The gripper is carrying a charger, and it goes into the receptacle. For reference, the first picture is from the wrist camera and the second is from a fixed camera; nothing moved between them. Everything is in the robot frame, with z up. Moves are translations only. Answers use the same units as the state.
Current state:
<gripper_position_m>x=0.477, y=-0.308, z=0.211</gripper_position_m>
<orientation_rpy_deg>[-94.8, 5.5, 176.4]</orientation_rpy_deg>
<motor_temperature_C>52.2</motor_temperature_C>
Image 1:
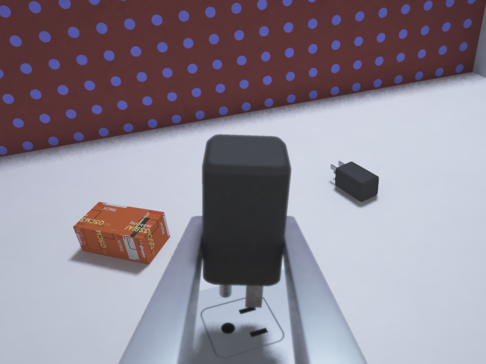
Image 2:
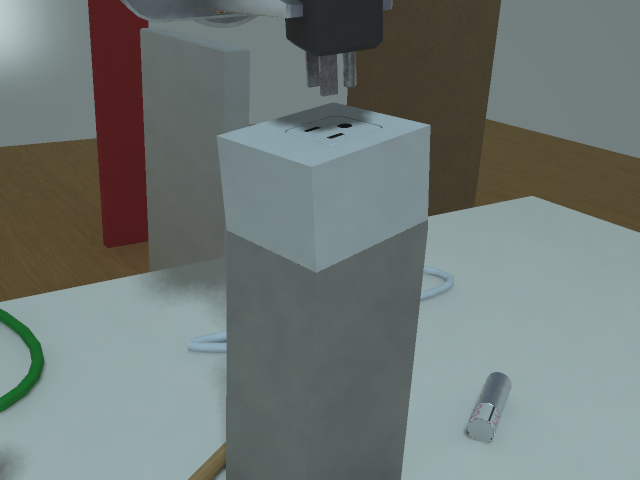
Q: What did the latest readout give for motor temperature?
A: 52.2 C
